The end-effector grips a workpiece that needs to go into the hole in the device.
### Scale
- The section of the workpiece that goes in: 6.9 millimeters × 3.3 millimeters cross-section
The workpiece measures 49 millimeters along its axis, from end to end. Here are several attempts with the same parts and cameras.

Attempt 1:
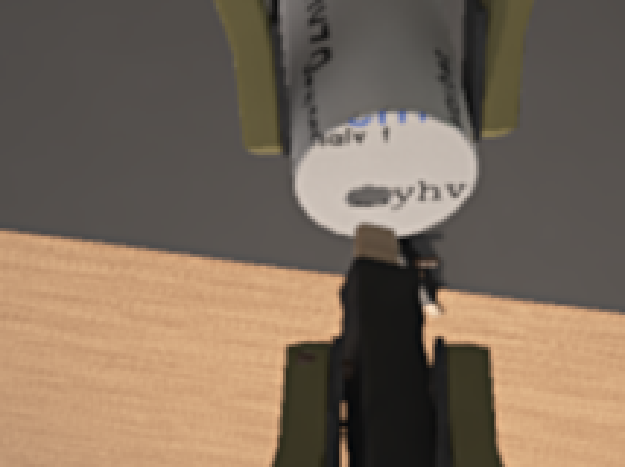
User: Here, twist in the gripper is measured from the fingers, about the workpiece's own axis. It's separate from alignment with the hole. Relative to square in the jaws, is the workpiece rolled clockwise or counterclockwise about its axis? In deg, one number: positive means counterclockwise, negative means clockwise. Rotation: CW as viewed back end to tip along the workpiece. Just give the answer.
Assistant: -20

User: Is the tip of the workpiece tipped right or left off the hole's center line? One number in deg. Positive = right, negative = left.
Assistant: 3

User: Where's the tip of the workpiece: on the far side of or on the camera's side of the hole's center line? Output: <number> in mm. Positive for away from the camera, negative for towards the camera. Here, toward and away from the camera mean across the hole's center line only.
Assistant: -3.6

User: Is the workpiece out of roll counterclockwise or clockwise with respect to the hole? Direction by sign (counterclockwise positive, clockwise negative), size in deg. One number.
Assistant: -20

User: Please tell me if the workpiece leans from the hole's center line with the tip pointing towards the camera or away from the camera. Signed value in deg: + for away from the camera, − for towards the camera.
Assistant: 5

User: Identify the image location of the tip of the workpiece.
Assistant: [375, 231]

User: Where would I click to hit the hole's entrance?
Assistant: [369, 196]

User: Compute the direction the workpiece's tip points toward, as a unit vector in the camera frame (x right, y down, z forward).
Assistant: [-0.04, -0.78, 0.62]

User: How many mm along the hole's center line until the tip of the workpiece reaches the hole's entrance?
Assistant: 10.4 mm

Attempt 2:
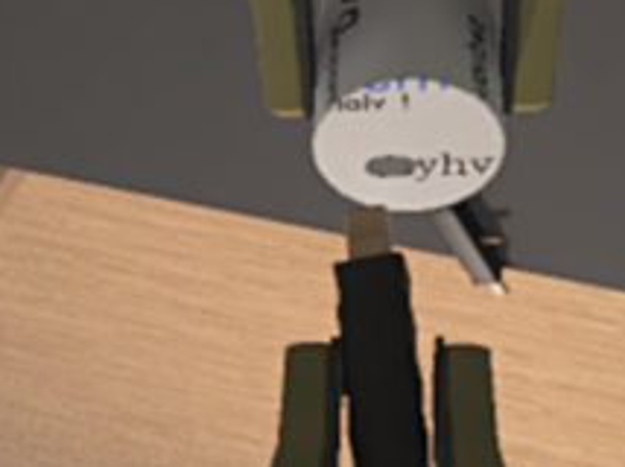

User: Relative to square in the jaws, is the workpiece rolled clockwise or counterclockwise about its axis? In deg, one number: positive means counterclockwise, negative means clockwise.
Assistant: 11

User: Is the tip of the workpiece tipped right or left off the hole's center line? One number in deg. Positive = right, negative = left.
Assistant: -6

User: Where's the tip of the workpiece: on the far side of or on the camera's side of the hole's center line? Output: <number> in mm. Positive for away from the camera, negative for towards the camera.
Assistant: -1.7

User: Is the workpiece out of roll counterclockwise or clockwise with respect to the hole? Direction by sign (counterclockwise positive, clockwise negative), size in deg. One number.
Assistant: 8

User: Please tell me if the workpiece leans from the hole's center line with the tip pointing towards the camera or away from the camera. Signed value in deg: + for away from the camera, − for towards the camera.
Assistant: -6

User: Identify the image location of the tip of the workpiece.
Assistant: [366, 212]

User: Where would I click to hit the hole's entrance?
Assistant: [391, 166]

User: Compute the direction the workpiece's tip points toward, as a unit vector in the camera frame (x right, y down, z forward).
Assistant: [-0.09, -0.89, 0.44]

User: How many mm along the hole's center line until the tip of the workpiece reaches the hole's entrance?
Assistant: 10.5 mm

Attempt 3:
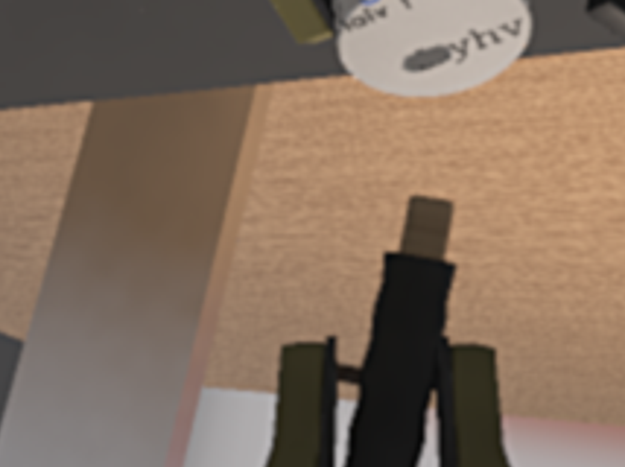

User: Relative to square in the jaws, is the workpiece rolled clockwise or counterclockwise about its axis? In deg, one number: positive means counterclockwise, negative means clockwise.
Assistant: 0

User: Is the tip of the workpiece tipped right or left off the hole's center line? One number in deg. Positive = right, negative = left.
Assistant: 16

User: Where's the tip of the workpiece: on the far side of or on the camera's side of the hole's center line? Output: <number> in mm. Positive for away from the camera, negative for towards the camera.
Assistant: -1.3

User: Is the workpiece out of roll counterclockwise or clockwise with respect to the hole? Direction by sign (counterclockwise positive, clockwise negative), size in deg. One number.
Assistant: -26

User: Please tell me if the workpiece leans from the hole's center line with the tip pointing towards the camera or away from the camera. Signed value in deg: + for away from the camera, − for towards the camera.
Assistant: -4

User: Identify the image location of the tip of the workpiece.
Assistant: [432, 201]

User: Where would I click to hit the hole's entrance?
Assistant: [426, 59]

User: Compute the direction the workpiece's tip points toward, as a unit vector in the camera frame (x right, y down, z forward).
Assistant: [0.19, -0.94, 0.27]

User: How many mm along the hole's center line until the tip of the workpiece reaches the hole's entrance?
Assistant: 25.9 mm
